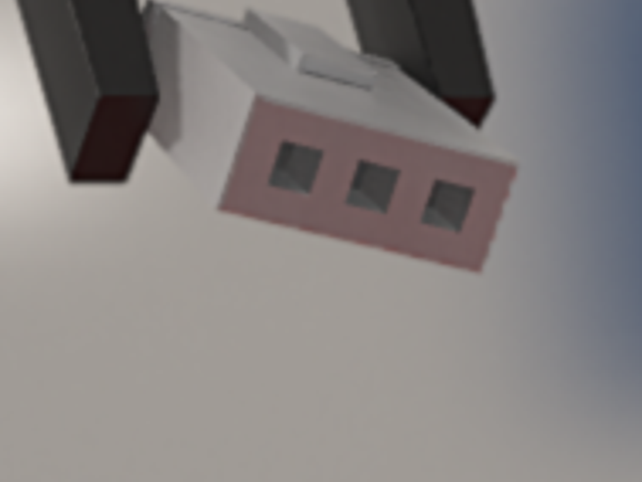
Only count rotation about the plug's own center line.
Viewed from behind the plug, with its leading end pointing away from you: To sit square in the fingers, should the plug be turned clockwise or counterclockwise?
Clockwise

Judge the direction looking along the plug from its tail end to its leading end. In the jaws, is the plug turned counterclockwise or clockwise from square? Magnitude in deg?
Counterclockwise, 14 degrees

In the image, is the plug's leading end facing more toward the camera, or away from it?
Toward

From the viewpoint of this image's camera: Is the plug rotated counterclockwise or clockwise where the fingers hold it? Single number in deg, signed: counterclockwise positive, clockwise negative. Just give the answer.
-14
